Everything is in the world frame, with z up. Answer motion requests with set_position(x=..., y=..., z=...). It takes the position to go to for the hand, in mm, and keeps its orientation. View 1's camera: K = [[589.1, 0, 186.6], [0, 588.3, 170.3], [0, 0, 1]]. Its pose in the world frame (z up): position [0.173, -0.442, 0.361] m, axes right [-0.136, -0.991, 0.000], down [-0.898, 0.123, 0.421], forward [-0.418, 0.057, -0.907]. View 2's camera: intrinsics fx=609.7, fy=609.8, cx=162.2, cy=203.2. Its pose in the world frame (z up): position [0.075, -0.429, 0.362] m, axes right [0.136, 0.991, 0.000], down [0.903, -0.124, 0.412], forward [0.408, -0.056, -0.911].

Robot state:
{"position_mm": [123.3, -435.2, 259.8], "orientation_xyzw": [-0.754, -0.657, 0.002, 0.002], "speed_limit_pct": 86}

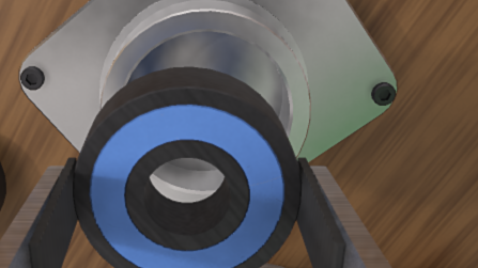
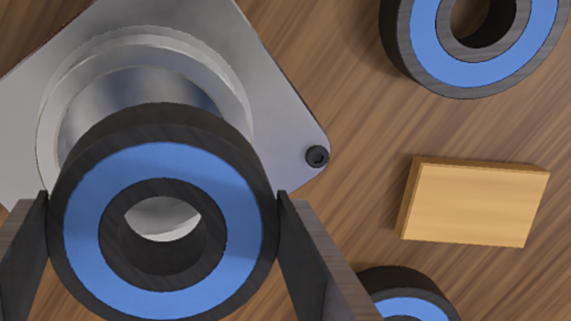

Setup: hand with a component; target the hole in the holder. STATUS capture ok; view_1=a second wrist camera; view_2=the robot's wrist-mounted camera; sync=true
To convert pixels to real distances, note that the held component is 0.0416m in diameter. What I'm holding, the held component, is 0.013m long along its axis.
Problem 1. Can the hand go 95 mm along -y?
set_position(x=123.3, y=-530.2, z=259.8)
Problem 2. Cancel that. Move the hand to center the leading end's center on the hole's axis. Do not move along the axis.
set_position(x=122.9, y=-439.8, z=259.8)
